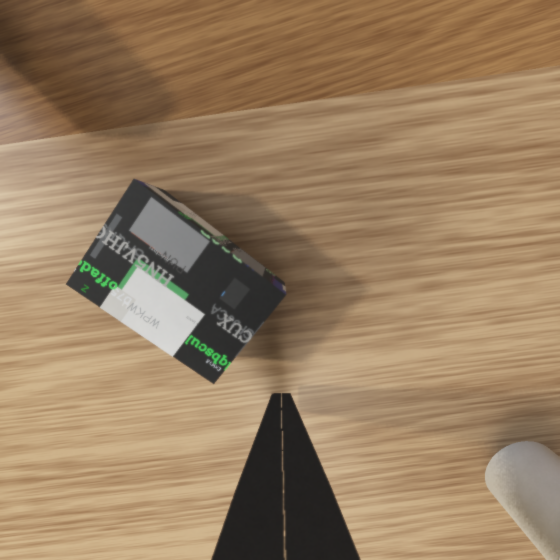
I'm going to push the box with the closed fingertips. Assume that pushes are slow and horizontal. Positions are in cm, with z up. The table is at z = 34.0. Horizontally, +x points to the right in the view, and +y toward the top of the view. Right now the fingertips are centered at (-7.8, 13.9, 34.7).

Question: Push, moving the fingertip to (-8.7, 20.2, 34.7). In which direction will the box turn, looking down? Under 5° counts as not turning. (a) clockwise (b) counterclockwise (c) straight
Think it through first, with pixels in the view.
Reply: The push goes from (281, 404) to (260, 274).
In the view, it goes mostly up.
The center of mass is at (188, 283). Projected to the push's height, it's at (192, 280).
The push's line passes right of the center of mass.
Pushing up, right of the center of mass, turns it counterclockwise.
Answer: b
